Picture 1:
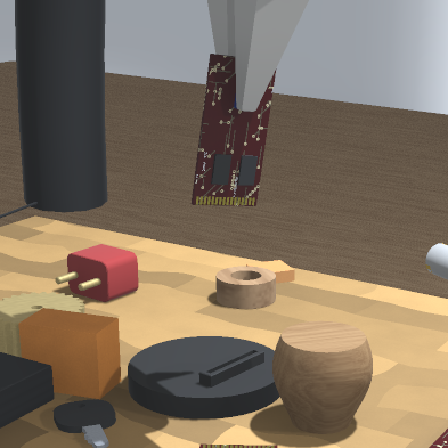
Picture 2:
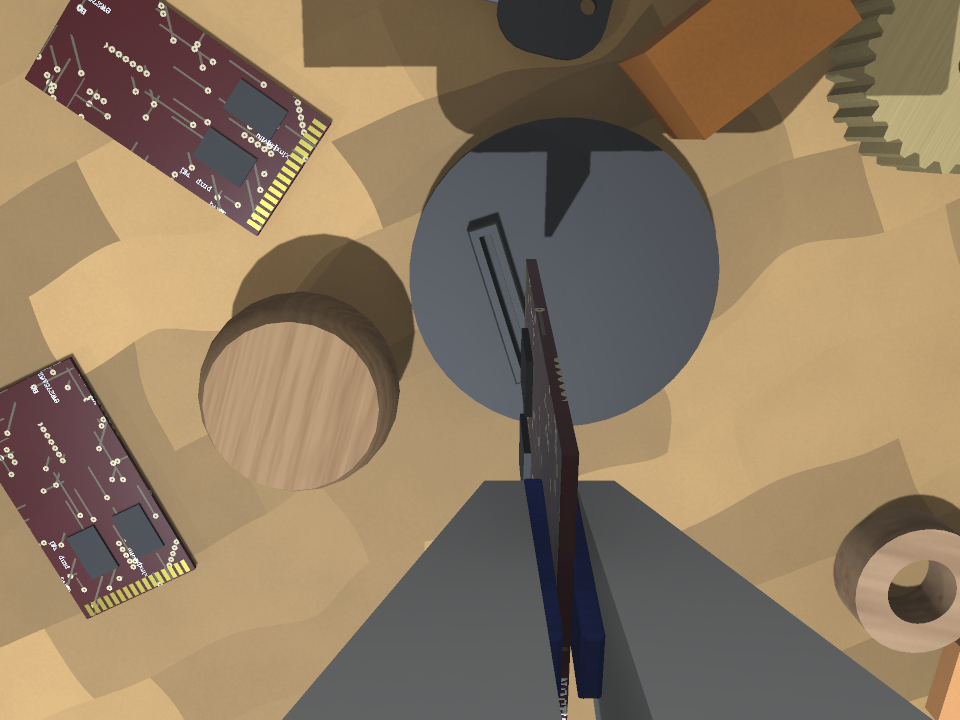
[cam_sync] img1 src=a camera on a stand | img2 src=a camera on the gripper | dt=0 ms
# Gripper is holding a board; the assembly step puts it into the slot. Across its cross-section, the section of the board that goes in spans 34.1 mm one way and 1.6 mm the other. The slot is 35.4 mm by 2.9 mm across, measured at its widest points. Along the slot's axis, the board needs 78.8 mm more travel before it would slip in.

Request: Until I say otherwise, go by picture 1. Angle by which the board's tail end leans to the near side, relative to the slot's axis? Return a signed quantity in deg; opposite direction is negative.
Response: -3

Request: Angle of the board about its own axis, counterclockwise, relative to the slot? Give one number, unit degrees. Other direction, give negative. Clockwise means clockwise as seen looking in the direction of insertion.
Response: -18

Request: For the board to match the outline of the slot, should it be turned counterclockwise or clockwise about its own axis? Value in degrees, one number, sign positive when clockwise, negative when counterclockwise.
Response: -18

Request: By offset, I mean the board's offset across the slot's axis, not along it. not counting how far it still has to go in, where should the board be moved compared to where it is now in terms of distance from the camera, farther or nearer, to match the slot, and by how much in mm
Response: farther, 3.5 mm

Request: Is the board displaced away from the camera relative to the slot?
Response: No

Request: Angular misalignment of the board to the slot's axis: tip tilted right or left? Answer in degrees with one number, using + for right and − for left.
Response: -8

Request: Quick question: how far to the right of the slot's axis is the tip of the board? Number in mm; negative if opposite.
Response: -3.5
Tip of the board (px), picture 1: (224, 205)
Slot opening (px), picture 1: (232, 361)
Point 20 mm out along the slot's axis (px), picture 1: (232, 322)
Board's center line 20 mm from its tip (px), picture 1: (230, 162)
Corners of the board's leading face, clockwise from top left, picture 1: (191, 204), (254, 205), (256, 206), (192, 205)
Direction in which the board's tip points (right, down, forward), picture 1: [-0.17, 0.94, 0.31]
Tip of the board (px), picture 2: (528, 360)
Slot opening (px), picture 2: (506, 305)
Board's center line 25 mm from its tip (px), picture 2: (538, 427)
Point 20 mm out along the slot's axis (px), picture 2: (511, 320)
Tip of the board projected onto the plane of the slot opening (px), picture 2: (501, 285)
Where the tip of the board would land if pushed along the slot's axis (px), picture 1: (225, 364)
